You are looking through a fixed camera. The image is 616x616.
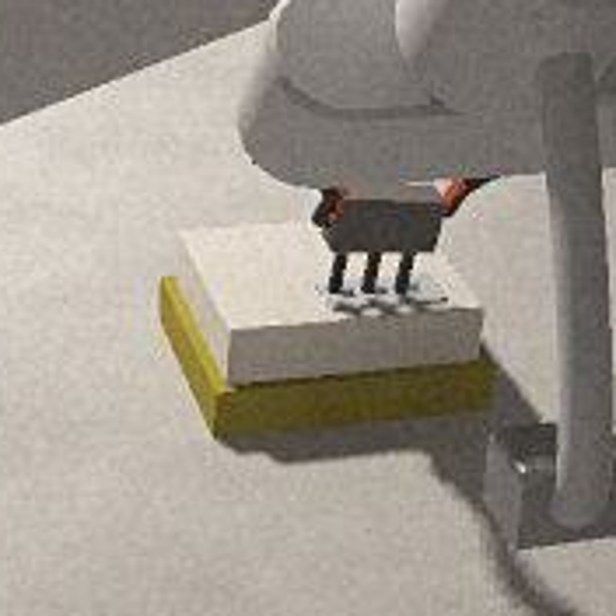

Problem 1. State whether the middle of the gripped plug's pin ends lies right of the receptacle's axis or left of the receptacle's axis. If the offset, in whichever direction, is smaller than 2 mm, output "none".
left

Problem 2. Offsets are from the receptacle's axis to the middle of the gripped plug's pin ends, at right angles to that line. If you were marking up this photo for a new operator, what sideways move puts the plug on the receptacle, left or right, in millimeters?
Right, 5 mm

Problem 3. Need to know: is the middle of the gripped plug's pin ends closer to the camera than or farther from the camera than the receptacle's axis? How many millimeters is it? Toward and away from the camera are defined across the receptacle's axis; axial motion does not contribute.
Hard to tell from this view: somewhere between 15 mm closer and 4 mm closer. I'd look again from closer, or from another side.

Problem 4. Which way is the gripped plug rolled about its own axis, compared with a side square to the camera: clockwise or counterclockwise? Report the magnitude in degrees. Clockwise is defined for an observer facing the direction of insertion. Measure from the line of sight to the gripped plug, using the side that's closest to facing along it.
24 degrees counterclockwise

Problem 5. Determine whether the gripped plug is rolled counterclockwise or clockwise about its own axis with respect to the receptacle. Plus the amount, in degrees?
1 degree clockwise

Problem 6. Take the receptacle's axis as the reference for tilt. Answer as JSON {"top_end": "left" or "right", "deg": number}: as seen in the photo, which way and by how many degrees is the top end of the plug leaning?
{"top_end": "right", "deg": 6}

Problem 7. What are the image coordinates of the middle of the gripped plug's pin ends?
(367, 291)

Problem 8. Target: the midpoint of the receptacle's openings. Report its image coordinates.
(381, 290)

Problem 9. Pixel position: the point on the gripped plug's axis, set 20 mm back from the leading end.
(378, 240)

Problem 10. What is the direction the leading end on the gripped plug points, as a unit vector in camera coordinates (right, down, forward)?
[-0.14, 0.86, 0.48]

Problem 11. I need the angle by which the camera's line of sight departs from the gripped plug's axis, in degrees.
62

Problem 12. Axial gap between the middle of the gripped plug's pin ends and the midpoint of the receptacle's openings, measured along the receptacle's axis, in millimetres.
3 mm

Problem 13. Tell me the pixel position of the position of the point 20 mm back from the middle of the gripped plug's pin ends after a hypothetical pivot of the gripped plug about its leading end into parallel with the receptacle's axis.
(372, 240)
